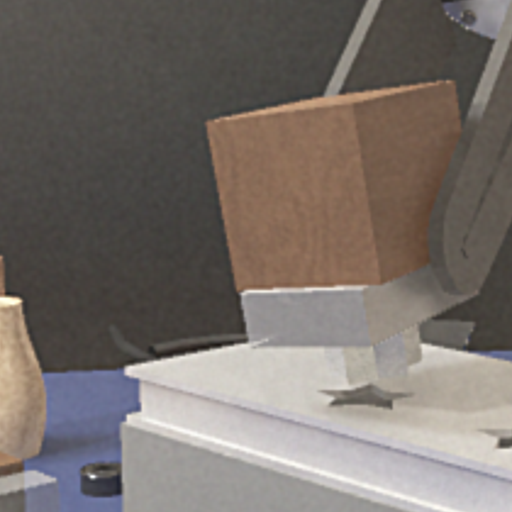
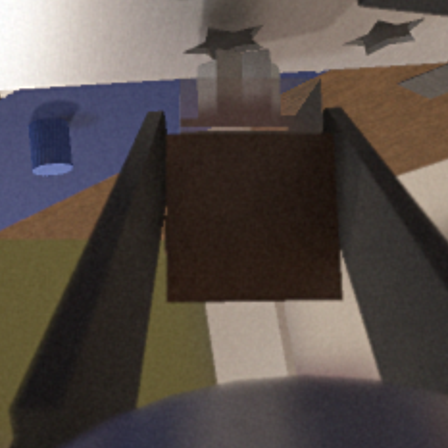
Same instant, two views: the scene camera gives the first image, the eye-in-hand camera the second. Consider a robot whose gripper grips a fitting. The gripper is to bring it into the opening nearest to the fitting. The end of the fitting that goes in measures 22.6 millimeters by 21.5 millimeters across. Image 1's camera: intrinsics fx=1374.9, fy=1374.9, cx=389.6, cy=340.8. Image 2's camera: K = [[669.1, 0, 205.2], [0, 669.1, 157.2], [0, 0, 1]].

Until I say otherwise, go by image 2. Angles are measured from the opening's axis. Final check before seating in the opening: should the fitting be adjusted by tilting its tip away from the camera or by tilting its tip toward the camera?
It should be adjusted by tilting its tip 4° away from the camera.
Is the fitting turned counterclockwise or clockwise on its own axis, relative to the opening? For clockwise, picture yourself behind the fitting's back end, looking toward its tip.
Counterclockwise
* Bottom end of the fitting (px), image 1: (376, 372)
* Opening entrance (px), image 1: (364, 396)
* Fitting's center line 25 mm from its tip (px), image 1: (359, 267)
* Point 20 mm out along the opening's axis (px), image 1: (365, 312)
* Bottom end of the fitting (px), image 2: (239, 60)
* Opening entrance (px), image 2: (227, 44)
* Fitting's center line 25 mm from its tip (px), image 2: (241, 151)
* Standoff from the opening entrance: 5.9 mm
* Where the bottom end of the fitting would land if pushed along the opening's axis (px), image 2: (235, 40)
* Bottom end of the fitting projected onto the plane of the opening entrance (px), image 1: (376, 396)
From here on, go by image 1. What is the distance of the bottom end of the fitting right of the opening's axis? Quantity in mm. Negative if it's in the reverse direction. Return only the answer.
2.7
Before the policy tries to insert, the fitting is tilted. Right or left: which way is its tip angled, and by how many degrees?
Right, 10 degrees
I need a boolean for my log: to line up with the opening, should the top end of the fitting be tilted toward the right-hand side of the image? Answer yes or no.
yes
